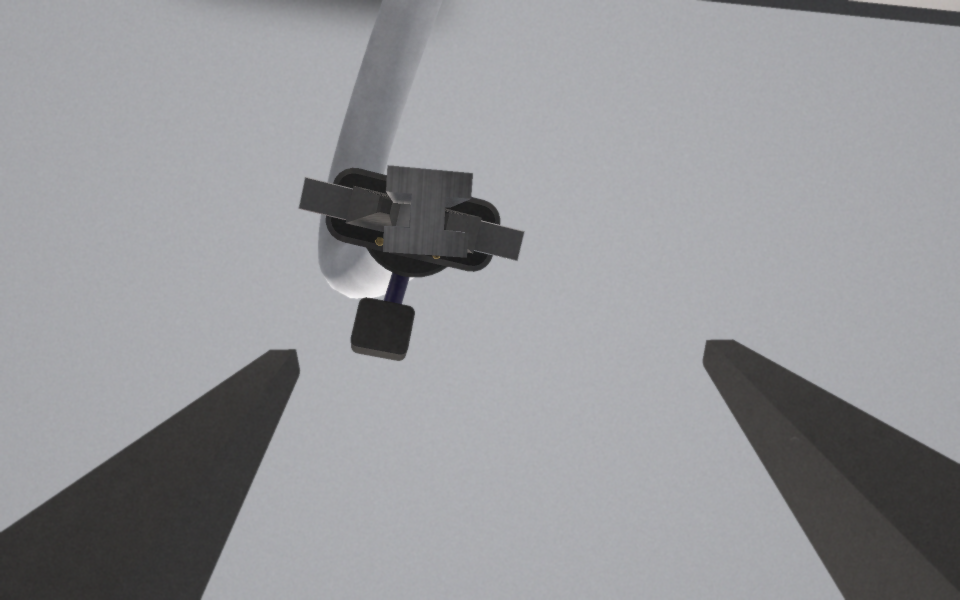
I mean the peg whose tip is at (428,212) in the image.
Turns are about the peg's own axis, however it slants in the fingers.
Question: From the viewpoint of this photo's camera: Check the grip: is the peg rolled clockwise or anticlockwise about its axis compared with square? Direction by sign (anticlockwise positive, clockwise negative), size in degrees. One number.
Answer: +9

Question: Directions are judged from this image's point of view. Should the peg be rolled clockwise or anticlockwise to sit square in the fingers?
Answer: Clockwise

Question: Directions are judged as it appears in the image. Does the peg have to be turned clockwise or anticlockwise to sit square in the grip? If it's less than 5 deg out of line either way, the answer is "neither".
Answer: Clockwise
